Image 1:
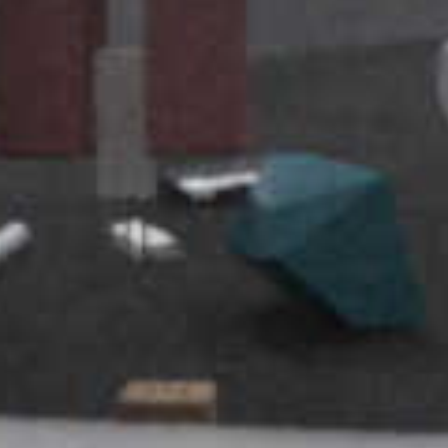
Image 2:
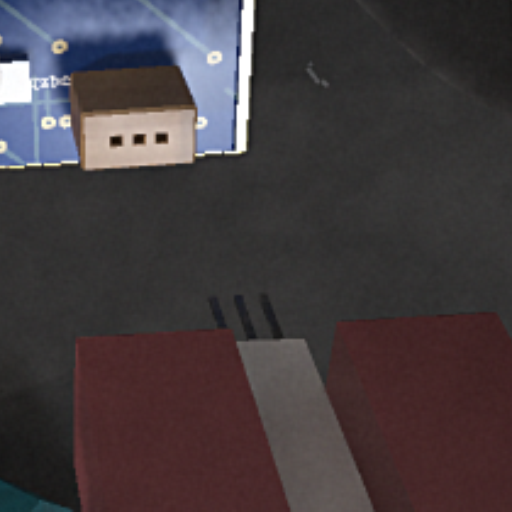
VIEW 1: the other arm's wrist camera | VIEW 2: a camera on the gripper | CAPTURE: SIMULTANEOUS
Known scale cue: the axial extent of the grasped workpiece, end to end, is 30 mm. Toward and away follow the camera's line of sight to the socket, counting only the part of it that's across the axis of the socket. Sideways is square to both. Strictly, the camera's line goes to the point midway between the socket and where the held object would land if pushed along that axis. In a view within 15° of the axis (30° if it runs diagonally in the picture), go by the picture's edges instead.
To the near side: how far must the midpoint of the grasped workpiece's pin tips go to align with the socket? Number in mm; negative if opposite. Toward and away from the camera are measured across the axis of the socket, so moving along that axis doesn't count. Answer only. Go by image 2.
9
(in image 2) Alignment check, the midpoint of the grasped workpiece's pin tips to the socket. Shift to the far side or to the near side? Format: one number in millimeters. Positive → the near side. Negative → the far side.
9
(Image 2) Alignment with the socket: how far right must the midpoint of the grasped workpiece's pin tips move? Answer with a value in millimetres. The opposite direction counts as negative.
-4
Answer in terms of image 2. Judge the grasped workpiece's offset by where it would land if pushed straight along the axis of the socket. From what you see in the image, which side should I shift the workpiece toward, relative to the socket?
The left
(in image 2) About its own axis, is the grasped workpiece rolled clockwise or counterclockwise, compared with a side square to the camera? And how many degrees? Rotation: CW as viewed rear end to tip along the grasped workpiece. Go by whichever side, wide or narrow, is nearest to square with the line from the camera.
clockwise, 17 degrees
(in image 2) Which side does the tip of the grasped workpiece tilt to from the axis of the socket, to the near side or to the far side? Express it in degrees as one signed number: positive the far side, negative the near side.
2
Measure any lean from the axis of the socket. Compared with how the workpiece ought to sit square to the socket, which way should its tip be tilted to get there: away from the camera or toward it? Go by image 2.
Toward it
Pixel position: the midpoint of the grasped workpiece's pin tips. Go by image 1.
x=127, y=248
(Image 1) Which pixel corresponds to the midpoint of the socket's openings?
x=167, y=391
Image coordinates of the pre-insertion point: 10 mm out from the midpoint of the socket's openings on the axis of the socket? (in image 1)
x=165, y=318
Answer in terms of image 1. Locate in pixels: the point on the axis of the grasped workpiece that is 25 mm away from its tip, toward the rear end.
x=126, y=81
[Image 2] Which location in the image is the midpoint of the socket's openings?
x=139, y=139
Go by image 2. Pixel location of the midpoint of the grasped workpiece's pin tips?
x=237, y=297
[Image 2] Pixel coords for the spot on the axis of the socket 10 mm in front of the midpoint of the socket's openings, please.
x=157, y=194
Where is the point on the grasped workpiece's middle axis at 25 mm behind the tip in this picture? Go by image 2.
x=308, y=499
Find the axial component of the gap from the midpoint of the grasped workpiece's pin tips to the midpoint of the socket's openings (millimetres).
19 mm
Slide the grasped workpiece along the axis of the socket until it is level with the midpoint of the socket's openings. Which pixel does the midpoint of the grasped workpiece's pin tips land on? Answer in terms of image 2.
x=194, y=185
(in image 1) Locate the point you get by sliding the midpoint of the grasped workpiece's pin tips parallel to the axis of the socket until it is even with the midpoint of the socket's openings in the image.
x=131, y=374
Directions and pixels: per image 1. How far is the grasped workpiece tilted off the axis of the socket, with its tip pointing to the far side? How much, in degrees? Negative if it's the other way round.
2
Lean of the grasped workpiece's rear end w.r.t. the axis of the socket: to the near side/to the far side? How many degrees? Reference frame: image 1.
near side, 2 degrees
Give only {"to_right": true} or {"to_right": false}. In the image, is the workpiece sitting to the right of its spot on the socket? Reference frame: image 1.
{"to_right": false}
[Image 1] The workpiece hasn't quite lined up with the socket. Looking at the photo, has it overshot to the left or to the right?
It has overshot to the left.
